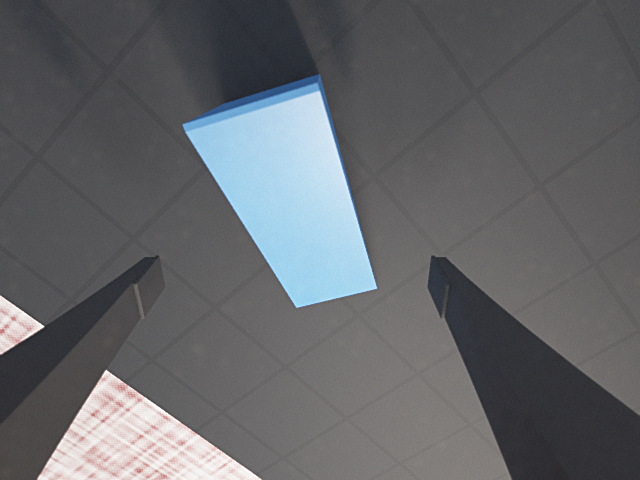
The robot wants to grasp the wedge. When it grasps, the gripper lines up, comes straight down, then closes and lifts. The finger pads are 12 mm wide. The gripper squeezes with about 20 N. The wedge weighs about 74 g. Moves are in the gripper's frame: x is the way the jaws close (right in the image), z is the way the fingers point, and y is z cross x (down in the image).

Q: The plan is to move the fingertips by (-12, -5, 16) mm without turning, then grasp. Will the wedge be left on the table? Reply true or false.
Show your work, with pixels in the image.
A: Open fingertips: (143, 238) and (386, 238)
Their height above the table: 20 mm
Way in: clear.
The fingers overlap it by 8 mm from their tips.
Width at the pads: 37 mm
Once gripped, the pads press on it about 10° from head-on.
Weight: about 74 g
Center of mass: (294, 184), 18 mm horizontally from the middle of where it's gripped
The pads can hold that.
Answer: false

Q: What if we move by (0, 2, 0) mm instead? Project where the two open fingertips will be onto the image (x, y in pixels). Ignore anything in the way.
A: (163, 275) and (428, 275)

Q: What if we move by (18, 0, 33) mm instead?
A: (235, 231) and (453, 231)

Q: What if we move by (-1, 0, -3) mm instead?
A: (155, 275) and (426, 276)

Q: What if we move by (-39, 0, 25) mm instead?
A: (87, 240) and (313, 240)

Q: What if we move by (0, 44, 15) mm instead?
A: (194, 346) and (408, 347)

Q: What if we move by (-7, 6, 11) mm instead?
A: (156, 270) and (400, 270)
